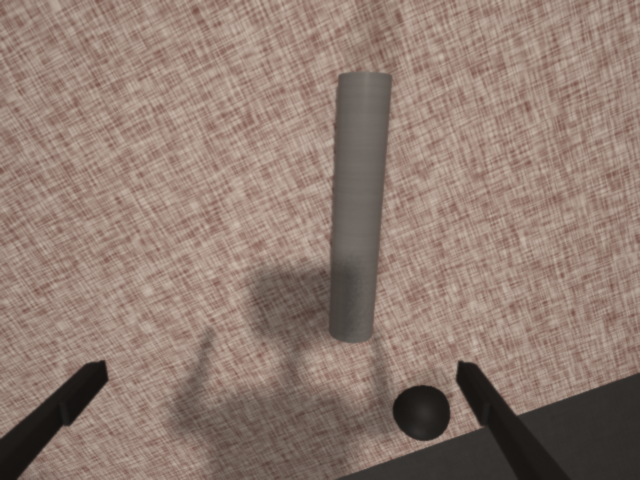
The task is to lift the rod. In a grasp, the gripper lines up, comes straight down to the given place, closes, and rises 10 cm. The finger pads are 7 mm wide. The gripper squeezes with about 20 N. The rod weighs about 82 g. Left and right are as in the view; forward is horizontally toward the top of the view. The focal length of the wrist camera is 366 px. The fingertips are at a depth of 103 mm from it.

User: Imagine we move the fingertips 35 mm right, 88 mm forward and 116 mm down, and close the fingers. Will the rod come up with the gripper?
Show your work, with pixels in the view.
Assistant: Open fingertips: (271, 83) and (460, 84)
Their height above the table: 16 mm
Way in: clear.
The fingers overlap it by 12 mm from their tips.
Width at the pads: 27 mm
Once gripped, the pads press on it about 5° from head-on.
Weight: about 82 g
Center of mass: (357, 216), 70 mm horizontally from the middle of where it's gripped
The pads can hold that.
Answer: Yes
